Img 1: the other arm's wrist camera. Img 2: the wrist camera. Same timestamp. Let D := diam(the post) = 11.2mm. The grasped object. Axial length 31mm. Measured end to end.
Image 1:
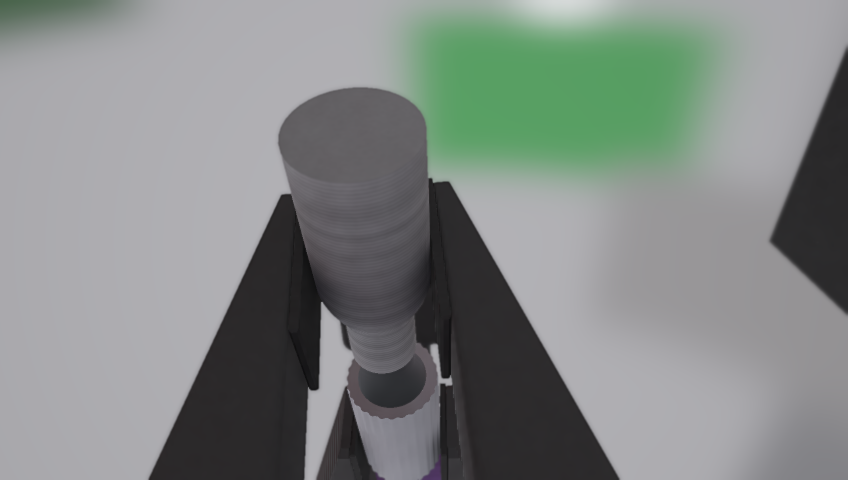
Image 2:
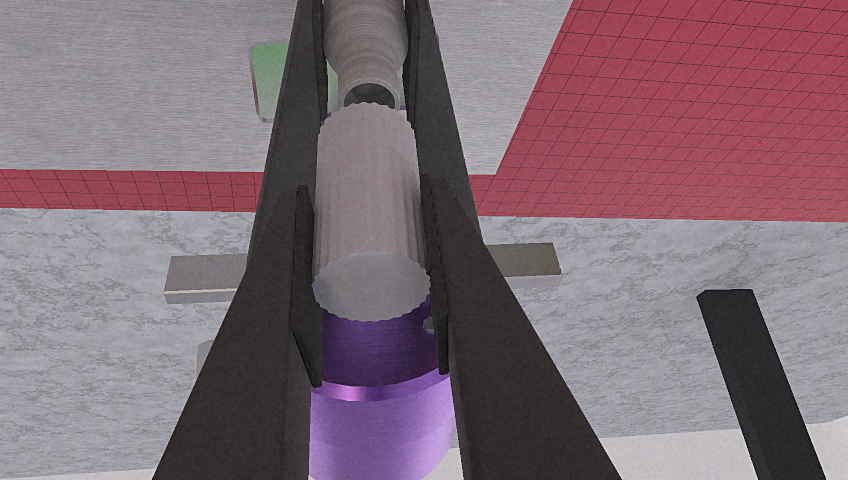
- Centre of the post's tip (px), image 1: (384, 344)
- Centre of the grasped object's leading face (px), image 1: (392, 375)
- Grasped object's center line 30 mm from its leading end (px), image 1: (403, 442)
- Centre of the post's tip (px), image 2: (369, 104)
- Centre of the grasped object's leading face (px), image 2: (366, 141)
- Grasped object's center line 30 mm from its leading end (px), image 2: (371, 281)
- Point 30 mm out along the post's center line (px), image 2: (377, 229)
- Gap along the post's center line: 8 mm
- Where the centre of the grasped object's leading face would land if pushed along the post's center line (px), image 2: (365, 111)
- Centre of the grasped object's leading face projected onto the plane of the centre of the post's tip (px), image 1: (388, 352)
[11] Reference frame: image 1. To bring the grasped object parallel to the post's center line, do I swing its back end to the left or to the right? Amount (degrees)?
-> Left, 0.7 degrees
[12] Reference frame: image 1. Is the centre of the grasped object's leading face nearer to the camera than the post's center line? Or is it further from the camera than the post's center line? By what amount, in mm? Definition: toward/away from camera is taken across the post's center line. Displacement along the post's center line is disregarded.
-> Nearer, 2 mm
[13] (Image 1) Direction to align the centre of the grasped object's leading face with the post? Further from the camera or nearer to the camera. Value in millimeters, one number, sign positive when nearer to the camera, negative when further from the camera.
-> -2
